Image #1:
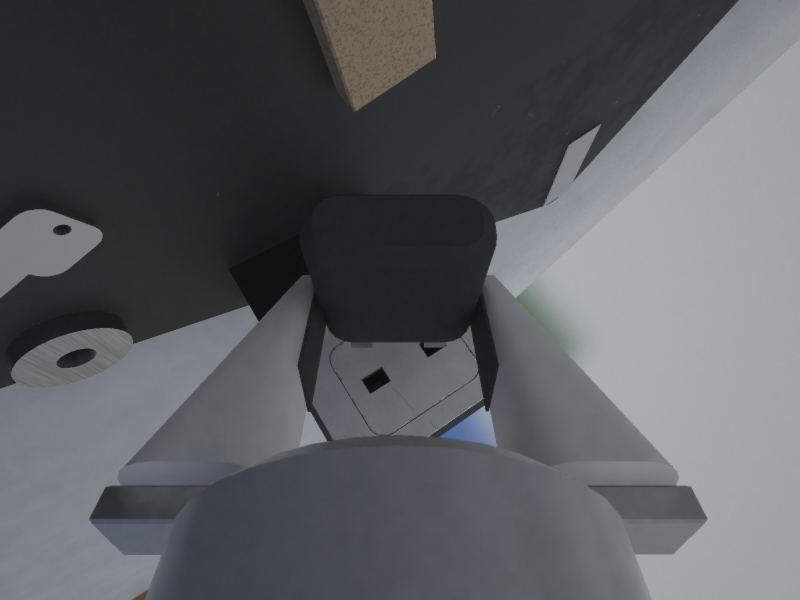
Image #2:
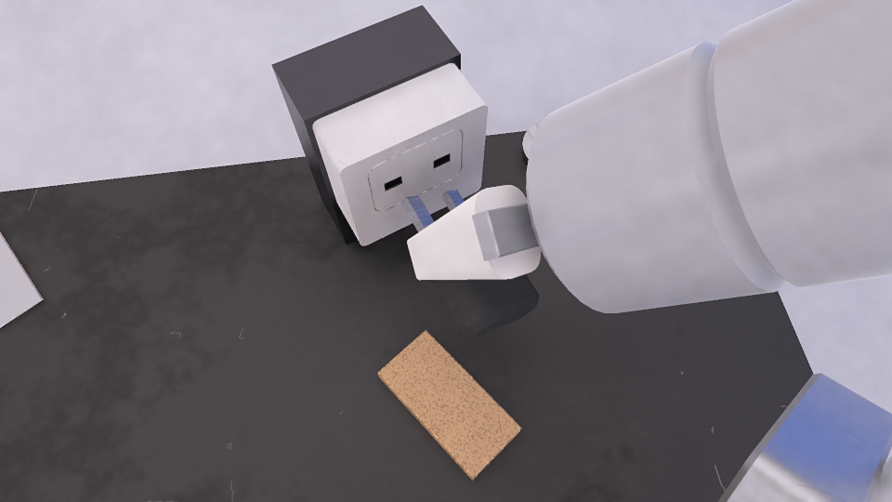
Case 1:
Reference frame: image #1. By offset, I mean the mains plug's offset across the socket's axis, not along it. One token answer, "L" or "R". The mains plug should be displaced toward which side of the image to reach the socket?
R

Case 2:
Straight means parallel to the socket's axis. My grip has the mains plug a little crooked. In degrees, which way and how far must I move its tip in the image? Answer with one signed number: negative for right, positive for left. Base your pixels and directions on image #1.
5°

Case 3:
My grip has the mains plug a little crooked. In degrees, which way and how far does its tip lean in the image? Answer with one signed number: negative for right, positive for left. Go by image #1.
-5°

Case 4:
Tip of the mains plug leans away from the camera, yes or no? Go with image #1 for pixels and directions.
No

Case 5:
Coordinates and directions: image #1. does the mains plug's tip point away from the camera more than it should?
no

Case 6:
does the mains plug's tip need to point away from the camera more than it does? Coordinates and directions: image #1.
yes

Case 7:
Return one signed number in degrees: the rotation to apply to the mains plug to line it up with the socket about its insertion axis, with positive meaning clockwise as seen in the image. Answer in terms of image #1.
-33

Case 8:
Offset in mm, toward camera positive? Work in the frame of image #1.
-3 mm
